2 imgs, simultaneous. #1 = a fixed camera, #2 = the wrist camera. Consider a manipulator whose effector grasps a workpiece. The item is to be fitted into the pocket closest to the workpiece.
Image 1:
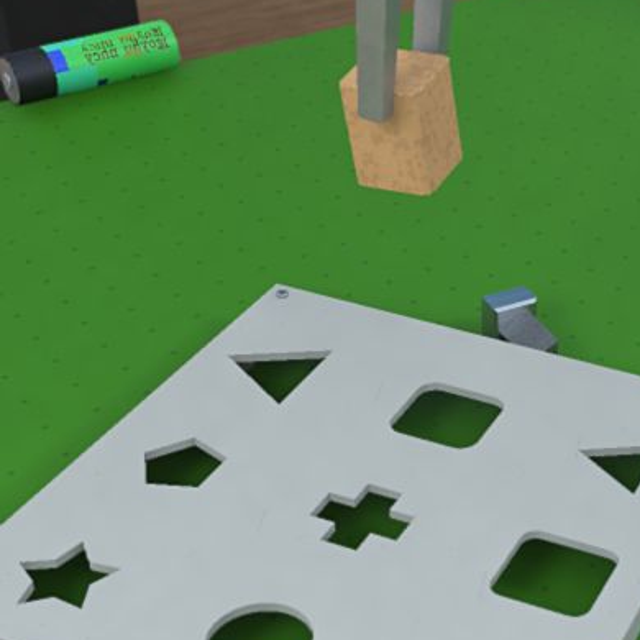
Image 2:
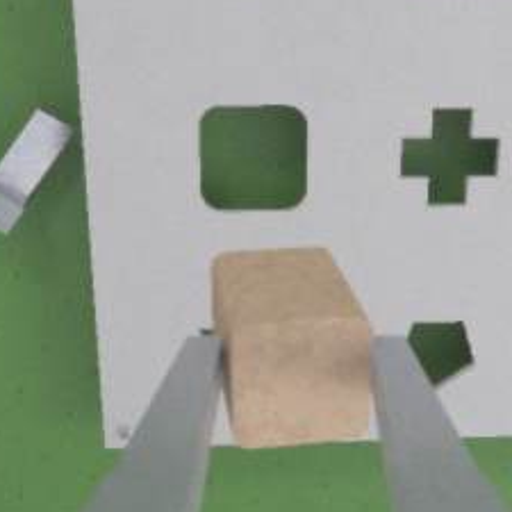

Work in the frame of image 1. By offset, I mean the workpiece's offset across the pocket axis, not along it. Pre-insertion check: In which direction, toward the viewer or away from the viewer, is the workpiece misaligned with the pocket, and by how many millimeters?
Away from the viewer, 4.0 mm

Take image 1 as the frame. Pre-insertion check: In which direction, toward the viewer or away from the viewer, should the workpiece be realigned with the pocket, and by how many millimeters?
Toward the viewer, 4.0 mm

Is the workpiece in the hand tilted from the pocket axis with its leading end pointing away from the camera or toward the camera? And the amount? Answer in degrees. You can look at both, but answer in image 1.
3.5° away

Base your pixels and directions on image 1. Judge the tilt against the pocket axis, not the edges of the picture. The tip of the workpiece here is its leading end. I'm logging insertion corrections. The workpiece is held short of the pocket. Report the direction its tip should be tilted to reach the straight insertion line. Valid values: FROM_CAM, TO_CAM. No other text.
TO_CAM

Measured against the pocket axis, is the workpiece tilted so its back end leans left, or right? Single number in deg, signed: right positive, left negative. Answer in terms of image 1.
-6.4
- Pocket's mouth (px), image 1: [447, 414]
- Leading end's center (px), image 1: [410, 169]
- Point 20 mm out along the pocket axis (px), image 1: [446, 357]
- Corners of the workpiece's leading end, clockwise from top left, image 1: [392, 143], [466, 154], [429, 196], [354, 184]
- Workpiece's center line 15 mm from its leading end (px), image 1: [402, 119]
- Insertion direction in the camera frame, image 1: [-0.06, 0.82, 0.57]
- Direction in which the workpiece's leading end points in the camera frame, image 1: [0.04, 0.77, 0.63]
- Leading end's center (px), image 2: [272, 304]
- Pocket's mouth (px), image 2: [253, 159]
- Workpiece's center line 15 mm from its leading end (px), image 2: [286, 343]
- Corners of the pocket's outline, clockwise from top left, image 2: [197, 105], [308, 105], [306, 211], [200, 212]
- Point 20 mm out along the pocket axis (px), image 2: [257, 178]
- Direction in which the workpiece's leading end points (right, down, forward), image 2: [-0.18, -0.43, 0.89]
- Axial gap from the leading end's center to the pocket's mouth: 77.9 mm
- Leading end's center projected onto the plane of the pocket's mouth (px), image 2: [254, 194]
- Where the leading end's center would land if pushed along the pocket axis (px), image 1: [419, 407]
